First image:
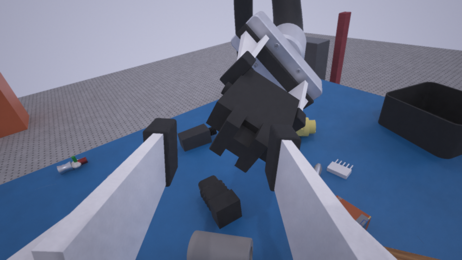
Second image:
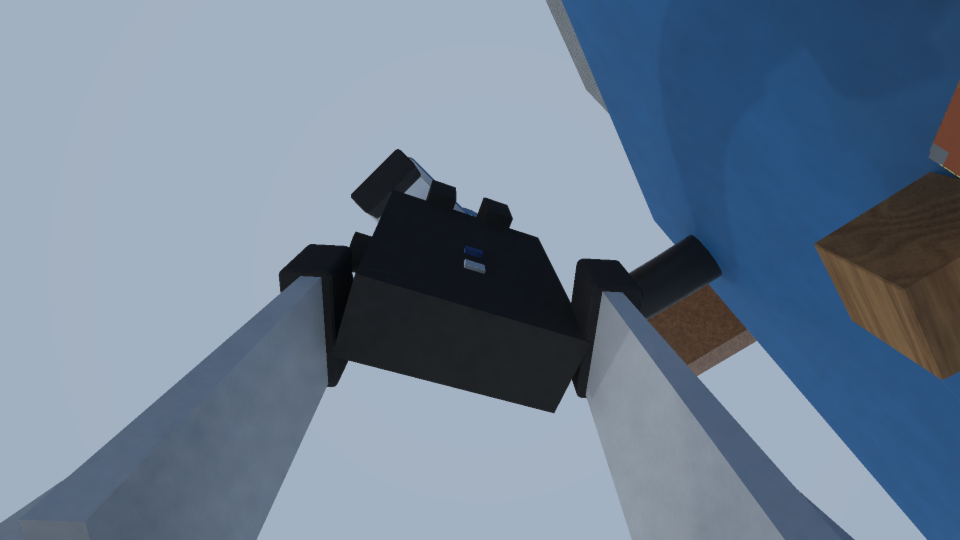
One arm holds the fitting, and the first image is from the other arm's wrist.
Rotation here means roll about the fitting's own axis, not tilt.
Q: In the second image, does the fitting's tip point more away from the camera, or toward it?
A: Away

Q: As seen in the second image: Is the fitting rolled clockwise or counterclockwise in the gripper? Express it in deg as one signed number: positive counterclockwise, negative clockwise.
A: -16
